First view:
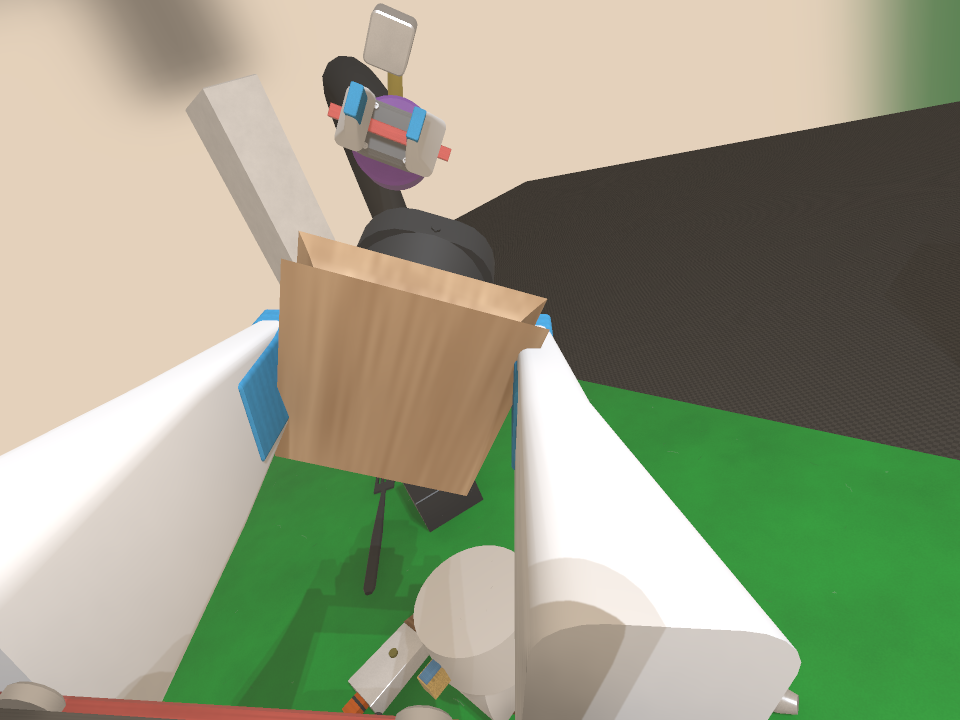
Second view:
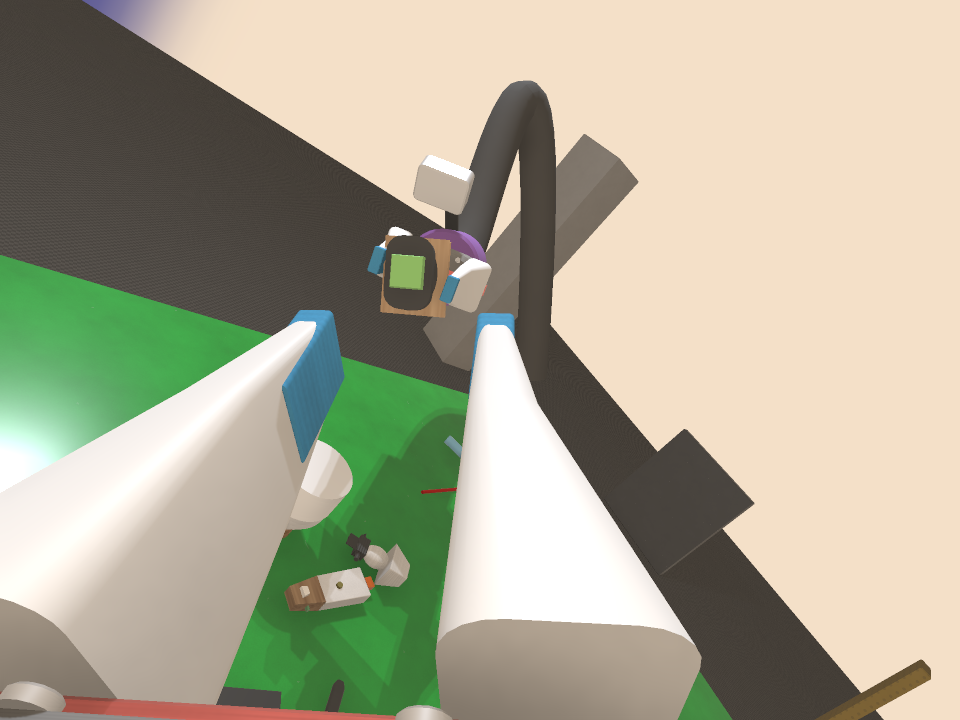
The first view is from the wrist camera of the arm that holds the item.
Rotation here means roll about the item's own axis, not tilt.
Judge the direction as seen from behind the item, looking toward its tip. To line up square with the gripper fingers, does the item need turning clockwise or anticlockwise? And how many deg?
Anticlockwise, 17°
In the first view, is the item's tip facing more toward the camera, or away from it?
Away
